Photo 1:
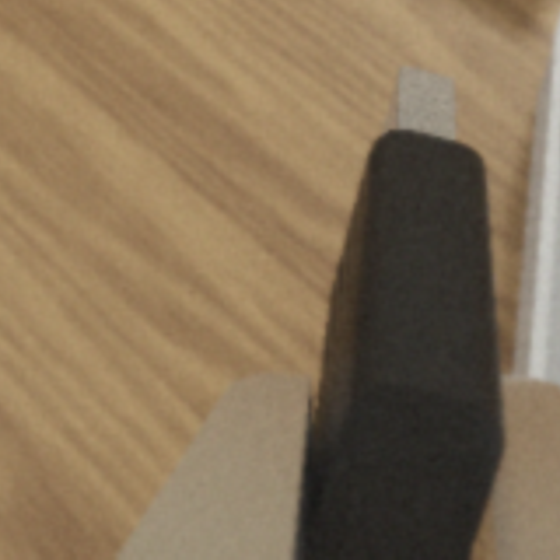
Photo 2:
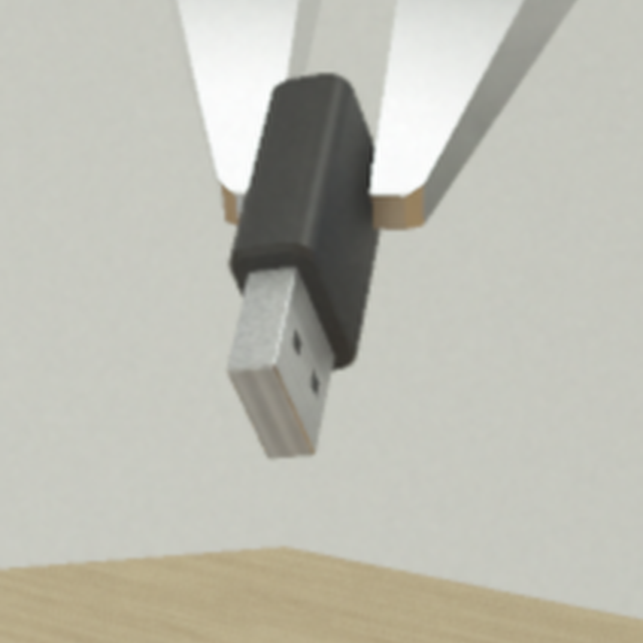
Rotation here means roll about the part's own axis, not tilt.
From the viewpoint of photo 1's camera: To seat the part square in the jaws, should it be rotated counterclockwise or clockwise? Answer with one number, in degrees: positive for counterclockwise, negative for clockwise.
14
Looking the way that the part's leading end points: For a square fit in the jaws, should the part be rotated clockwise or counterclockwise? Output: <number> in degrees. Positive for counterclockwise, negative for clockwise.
14
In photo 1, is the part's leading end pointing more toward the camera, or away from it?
Away
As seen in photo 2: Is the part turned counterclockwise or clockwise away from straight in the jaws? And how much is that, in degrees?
Counterclockwise, 14°
